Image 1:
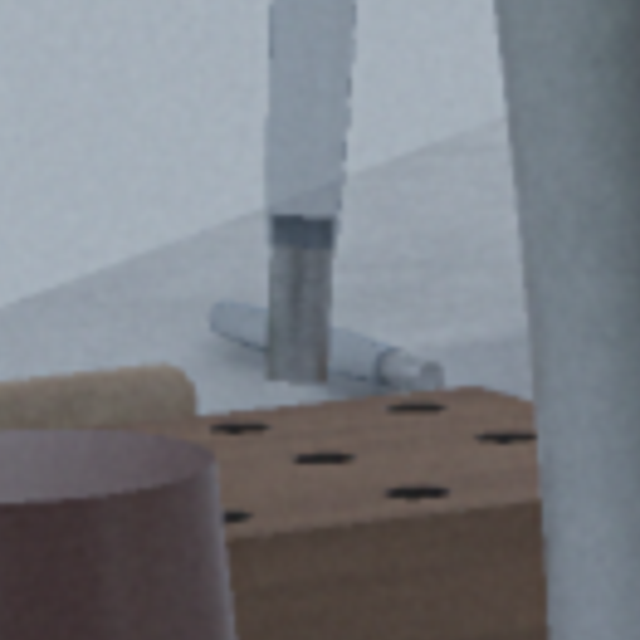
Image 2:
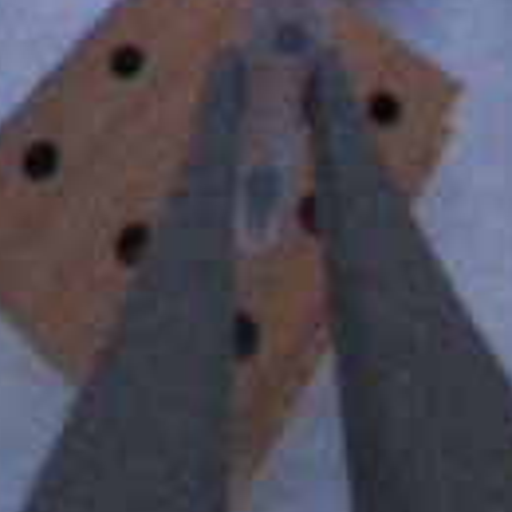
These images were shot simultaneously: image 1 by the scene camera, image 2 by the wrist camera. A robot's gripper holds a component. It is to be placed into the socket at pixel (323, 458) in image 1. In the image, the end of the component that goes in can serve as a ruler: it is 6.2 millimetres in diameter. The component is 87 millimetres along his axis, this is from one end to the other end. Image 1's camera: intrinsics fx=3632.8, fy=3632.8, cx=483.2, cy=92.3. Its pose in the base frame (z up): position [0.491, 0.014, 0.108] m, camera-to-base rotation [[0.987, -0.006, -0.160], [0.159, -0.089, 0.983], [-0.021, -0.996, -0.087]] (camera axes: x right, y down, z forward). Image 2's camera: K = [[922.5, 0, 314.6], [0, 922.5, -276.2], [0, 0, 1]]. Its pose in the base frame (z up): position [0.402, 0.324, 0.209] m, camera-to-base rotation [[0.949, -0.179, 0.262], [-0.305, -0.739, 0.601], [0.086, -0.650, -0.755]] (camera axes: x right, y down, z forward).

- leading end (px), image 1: x=296, y=381
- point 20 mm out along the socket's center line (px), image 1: x=319, y=264
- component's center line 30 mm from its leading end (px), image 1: x=310, y=72
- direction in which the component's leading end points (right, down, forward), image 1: [-0.04, 1.00, -0.03]
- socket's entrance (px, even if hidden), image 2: x=217, y=133
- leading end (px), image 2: x=256, y=230
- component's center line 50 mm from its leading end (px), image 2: x=276, y=68
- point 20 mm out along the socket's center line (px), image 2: x=218, y=94
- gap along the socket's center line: 11 mm
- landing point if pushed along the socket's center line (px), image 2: x=253, y=246
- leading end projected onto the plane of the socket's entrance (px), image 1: x=298, y=494

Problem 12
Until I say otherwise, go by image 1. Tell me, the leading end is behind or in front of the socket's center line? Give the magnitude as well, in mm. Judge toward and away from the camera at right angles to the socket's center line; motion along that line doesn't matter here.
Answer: in front, 18 mm

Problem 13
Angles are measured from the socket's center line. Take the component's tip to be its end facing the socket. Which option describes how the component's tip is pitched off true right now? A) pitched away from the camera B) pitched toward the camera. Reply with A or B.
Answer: B

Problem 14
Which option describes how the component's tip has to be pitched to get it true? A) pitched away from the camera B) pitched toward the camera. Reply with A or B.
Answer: A

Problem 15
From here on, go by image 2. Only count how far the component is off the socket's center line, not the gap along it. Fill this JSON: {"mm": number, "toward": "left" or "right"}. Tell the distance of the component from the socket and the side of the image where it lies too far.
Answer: {"mm": 7, "toward": "right"}

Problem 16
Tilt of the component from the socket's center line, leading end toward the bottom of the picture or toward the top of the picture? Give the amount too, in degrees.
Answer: down, 7.6 degrees

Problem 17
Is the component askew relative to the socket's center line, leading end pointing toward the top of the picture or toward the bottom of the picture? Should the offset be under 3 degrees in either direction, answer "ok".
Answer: down
